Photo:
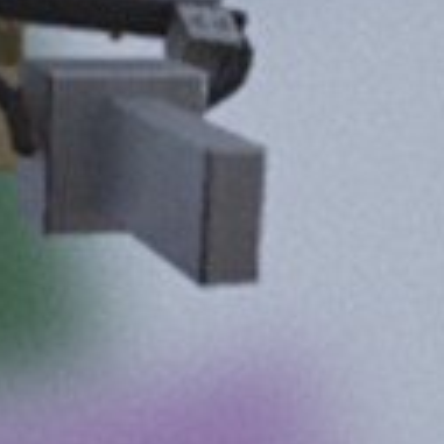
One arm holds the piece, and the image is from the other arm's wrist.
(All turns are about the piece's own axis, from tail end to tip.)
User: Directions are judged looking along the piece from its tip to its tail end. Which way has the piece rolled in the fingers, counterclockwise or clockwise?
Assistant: counterclockwise
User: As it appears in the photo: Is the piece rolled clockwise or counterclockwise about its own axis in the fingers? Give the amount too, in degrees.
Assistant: counterclockwise, 6 degrees
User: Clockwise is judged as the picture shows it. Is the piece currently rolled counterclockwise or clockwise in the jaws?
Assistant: counterclockwise
